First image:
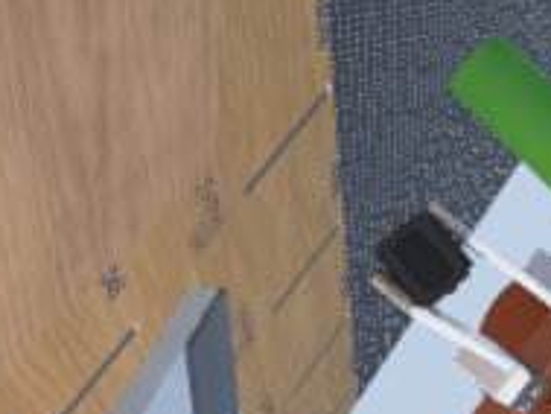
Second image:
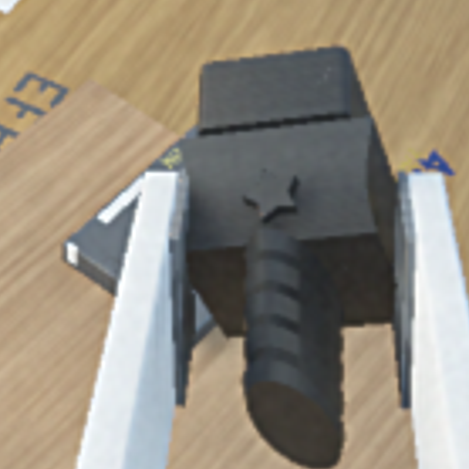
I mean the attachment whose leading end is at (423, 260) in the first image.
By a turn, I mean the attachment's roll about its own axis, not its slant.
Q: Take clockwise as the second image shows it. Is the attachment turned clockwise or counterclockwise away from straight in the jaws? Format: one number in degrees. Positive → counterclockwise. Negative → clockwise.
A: 13
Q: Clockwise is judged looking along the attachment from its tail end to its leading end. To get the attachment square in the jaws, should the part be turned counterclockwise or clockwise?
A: clockwise
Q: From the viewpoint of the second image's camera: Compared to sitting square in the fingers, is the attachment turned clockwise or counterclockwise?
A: counterclockwise
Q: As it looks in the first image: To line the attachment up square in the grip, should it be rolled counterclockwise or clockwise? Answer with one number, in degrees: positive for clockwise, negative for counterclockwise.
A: -13
